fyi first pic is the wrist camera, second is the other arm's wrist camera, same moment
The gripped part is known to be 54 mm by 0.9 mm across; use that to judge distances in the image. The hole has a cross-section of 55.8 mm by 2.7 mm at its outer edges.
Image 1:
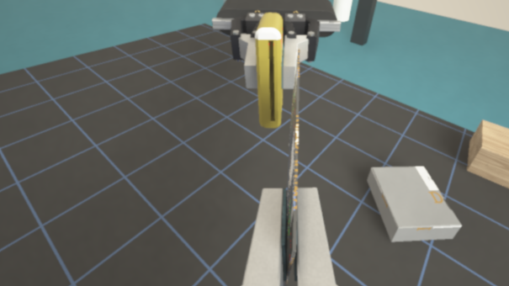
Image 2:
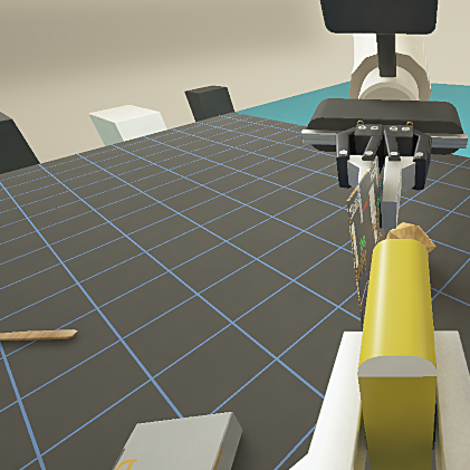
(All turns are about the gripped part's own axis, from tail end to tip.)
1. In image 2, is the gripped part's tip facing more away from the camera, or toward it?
Toward
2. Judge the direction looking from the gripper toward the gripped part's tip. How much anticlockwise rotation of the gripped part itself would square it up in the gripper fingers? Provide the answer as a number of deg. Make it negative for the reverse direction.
5
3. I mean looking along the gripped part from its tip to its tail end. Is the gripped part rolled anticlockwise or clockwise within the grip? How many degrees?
Anticlockwise, 5 degrees
